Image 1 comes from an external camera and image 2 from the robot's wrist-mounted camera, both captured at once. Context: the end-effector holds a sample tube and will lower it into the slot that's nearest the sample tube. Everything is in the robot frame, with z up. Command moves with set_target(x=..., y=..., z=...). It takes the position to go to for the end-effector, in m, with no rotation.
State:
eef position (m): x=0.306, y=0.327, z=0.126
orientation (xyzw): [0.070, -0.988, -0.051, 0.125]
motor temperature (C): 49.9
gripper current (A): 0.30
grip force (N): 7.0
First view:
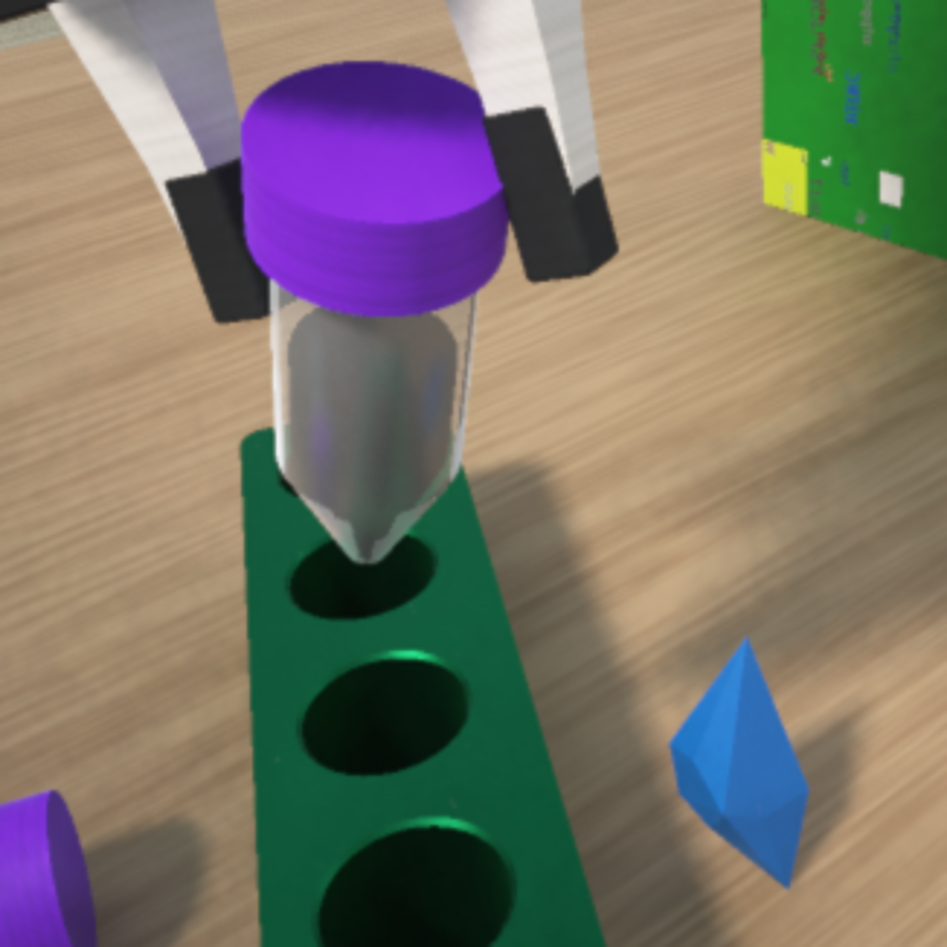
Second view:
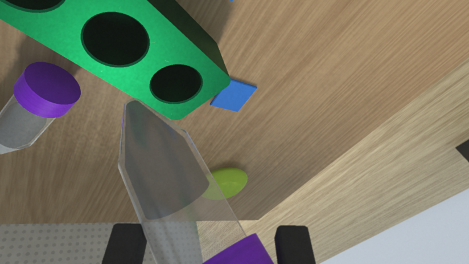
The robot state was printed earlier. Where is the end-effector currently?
x=0.306, y=0.327, z=0.126
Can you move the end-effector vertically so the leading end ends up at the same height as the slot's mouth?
set_target(x=0.306, y=0.327, z=0.087)
